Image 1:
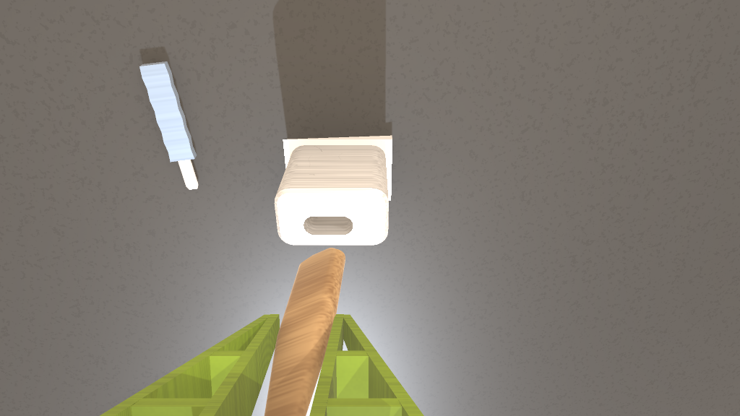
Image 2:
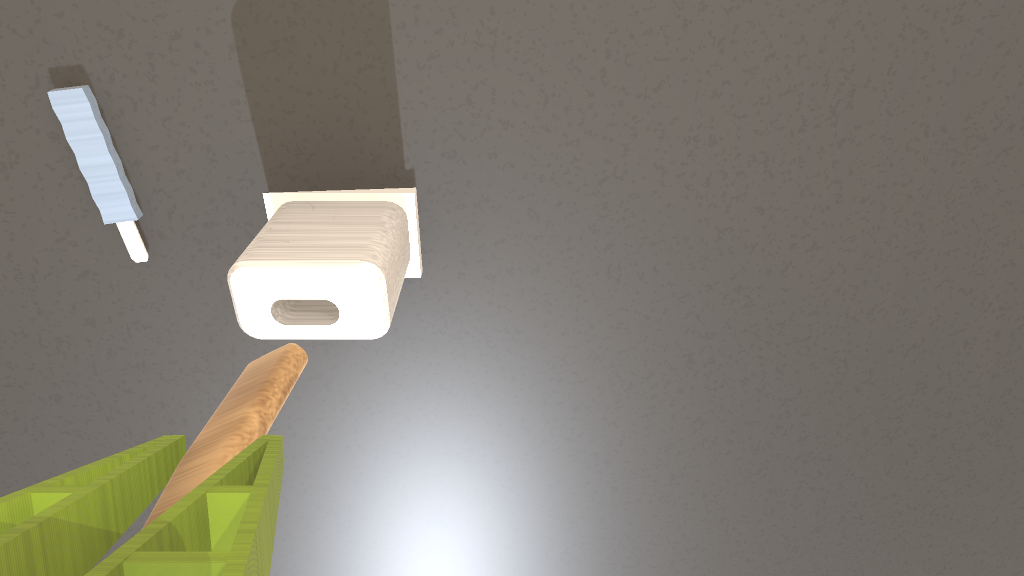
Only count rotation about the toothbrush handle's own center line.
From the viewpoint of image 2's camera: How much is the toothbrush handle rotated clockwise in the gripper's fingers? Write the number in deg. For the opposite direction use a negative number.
-27.9
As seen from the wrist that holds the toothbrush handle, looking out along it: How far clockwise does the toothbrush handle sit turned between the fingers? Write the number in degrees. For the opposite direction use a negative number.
-27.9
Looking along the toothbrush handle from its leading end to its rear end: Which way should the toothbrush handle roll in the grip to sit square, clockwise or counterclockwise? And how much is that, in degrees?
27.9° counterclockwise
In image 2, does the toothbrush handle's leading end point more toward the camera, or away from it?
away
